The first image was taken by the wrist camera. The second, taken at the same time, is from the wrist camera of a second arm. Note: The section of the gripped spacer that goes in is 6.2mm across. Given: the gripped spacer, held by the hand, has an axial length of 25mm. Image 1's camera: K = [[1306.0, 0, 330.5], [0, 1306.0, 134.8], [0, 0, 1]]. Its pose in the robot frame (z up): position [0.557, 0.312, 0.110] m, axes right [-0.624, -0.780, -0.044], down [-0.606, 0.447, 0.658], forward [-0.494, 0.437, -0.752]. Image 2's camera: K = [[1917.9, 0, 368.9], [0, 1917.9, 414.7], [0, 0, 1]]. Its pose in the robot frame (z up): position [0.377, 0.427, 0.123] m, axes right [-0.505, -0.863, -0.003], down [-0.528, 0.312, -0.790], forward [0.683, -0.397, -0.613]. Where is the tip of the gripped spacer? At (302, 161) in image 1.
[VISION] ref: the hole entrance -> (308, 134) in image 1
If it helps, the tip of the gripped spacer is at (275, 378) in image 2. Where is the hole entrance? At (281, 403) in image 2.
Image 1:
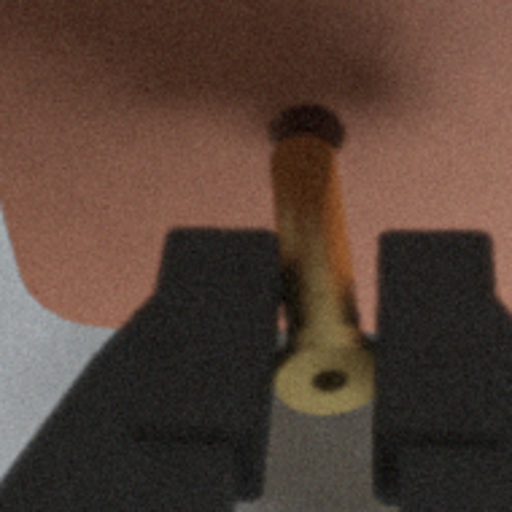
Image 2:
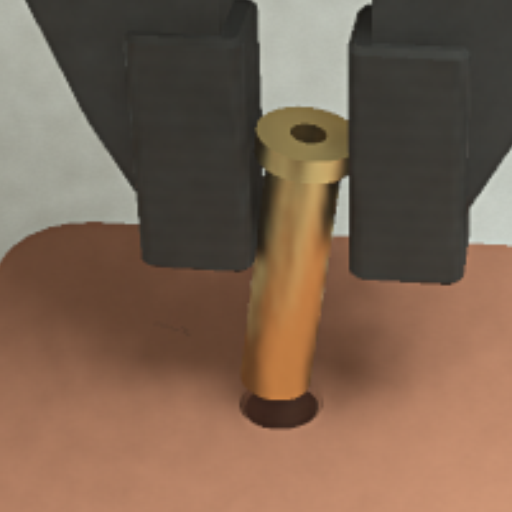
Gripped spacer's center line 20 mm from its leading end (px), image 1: (323, 331)
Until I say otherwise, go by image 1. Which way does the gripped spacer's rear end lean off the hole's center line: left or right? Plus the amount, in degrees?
Right, 8.2°
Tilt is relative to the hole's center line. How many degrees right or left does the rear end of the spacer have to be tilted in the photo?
8.2° left.
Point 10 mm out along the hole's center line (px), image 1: (302, 210)
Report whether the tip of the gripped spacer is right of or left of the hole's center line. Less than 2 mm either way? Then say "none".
none
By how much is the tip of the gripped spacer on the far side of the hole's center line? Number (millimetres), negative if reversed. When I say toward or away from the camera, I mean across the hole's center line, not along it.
0.5
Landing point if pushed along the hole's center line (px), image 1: (304, 138)
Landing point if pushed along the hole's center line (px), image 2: (276, 406)
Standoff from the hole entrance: 3.2 mm
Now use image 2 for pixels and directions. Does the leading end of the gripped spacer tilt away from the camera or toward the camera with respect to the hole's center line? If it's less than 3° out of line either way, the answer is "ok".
ok
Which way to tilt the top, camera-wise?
Away from the camera.
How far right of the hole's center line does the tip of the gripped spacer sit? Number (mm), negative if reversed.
-0.5
